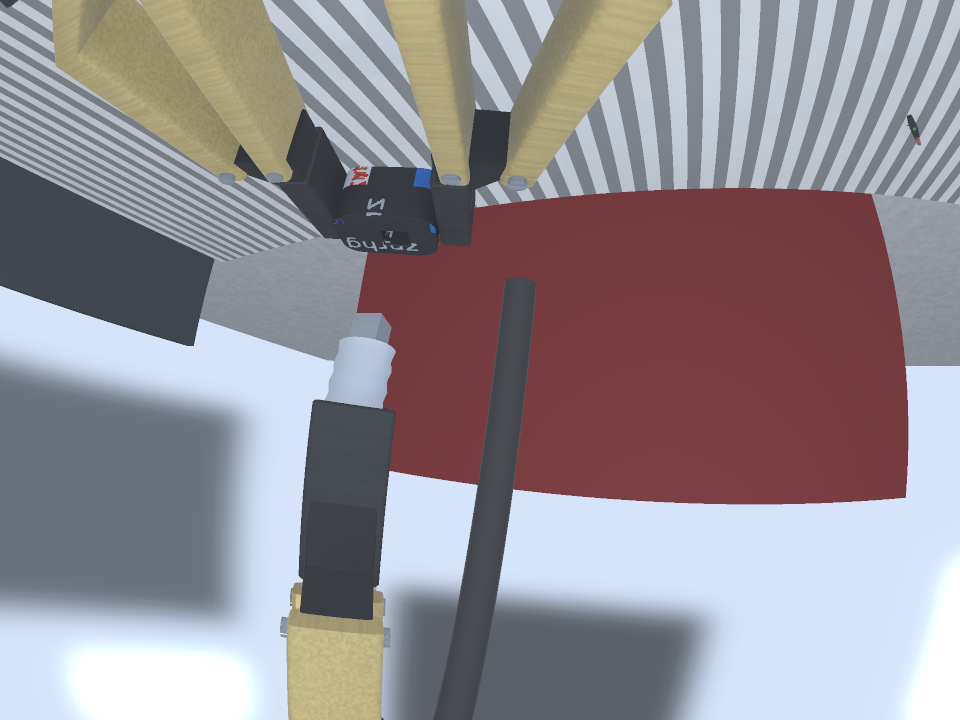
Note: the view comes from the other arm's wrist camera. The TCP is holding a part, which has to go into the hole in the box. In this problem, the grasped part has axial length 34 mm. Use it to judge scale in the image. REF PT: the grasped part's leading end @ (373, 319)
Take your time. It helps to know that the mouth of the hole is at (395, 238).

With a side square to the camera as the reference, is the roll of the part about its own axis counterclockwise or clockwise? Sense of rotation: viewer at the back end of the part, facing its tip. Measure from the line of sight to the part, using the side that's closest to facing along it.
Counterclockwise

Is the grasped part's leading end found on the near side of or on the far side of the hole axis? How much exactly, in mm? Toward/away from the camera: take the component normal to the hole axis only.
4.7 mm to the near side

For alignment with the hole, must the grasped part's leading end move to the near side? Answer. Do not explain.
No

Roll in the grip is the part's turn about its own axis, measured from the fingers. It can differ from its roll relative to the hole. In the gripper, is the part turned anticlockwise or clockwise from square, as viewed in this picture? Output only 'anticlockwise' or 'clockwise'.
anticlockwise

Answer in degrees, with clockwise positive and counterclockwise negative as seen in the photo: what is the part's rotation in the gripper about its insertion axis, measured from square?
-27°

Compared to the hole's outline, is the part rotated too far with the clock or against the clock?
against

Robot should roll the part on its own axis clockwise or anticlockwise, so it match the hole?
clockwise

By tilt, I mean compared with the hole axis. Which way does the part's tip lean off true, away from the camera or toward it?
Away

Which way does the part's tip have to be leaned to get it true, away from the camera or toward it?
Toward

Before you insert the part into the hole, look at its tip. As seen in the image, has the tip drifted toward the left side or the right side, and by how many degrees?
The right side, 4 degrees

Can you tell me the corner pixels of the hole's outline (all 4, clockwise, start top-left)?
(380, 231), (407, 232), (410, 246), (384, 244)

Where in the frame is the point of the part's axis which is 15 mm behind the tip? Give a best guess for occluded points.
(361, 369)

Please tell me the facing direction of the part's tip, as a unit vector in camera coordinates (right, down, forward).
[0.12, -0.91, 0.40]

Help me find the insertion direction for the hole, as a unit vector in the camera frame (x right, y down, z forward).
[0.09, -0.96, 0.25]

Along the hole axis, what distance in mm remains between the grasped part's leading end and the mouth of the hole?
28.8 mm

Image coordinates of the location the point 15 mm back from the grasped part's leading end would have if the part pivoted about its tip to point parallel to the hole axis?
(365, 372)

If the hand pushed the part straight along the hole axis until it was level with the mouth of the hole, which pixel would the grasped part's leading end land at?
(390, 230)
